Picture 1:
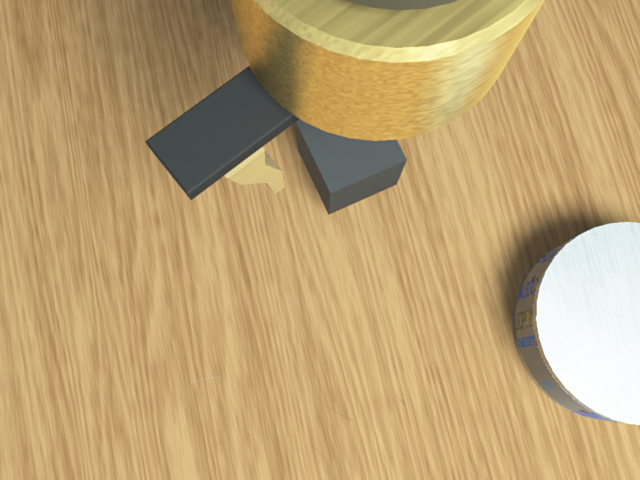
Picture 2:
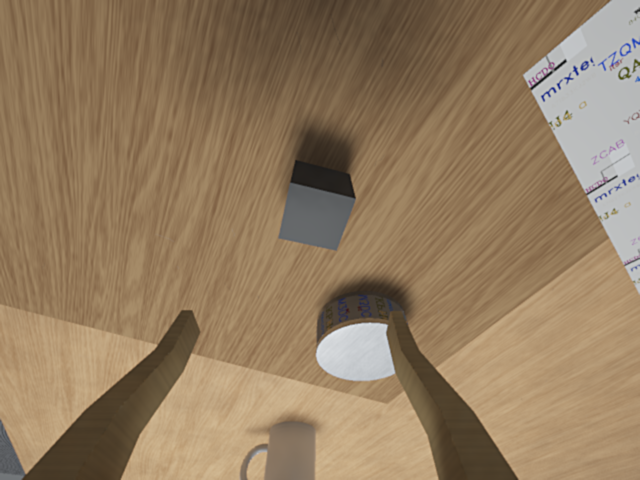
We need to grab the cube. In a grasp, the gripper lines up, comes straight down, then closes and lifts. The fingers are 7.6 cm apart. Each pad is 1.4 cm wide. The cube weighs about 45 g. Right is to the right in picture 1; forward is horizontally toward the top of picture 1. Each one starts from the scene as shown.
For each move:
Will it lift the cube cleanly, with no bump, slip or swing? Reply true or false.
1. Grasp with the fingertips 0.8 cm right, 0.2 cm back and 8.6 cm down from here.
true
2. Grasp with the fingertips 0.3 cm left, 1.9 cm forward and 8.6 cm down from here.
true
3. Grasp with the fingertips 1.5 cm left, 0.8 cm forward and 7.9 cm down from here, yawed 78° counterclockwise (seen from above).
true
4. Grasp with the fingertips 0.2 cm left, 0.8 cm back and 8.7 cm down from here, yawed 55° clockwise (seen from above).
false
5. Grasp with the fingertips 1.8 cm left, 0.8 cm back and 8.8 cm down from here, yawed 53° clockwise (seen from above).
false
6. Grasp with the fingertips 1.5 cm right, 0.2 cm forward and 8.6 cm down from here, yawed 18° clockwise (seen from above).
true
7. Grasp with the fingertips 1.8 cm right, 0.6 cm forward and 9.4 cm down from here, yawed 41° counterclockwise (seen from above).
false
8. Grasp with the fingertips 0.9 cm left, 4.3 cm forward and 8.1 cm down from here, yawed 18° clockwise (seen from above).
false
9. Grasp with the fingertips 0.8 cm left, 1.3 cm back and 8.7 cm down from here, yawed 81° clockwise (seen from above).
false
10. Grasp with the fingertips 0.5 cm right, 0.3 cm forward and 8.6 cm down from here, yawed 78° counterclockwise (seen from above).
true
